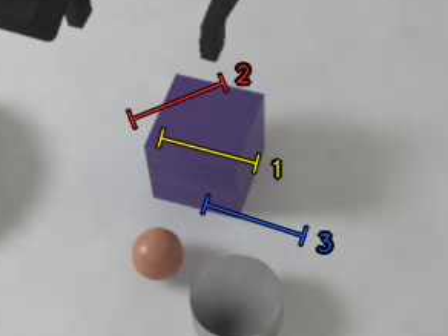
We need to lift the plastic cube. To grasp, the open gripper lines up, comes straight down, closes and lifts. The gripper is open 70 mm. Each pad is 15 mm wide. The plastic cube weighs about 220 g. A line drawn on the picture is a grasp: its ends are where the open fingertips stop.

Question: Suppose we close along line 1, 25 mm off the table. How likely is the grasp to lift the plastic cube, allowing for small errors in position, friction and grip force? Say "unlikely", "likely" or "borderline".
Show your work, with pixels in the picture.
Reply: Open fingertips: (161, 138) and (256, 163)
Way in: clear.
The fingers overlap it by 38 mm from their tips.
Width at the pads: 62 mm
Once gripped, the pads press on it head-on.
Weight: about 220 g
Center of mass: (207, 146), 1 mm horizontally from the middle of where it's gripped
The pads can hold that.
Answer: likely
